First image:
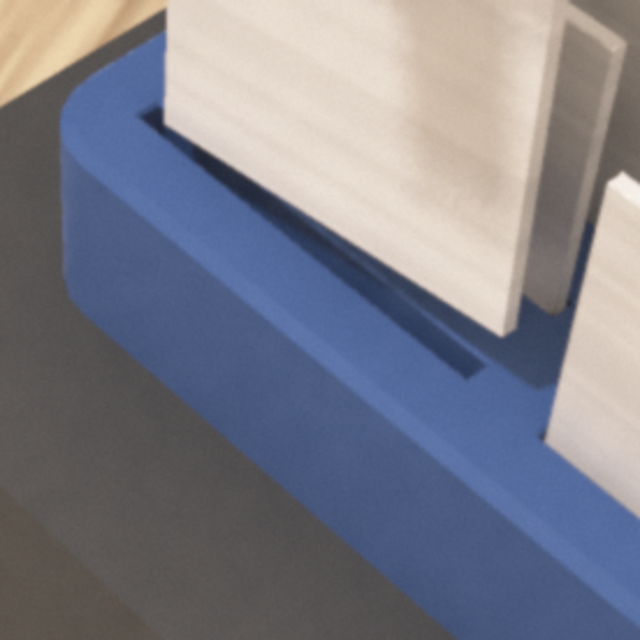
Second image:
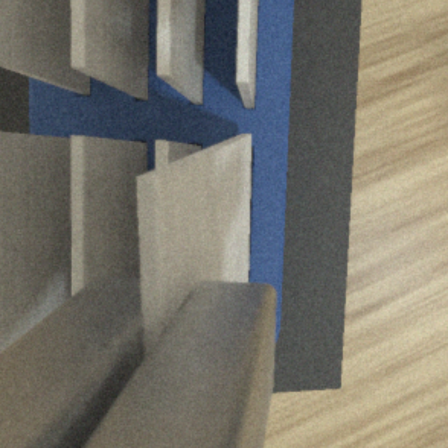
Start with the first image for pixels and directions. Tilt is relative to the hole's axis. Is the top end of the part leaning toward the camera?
No
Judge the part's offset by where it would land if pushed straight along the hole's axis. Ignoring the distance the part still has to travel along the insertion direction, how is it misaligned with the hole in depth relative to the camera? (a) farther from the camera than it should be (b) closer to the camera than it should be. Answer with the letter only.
b
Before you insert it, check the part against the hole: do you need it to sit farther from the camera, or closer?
Farther
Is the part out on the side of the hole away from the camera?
No
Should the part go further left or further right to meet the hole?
left
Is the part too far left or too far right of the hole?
right
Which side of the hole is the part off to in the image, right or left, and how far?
Right, 2.8 mm
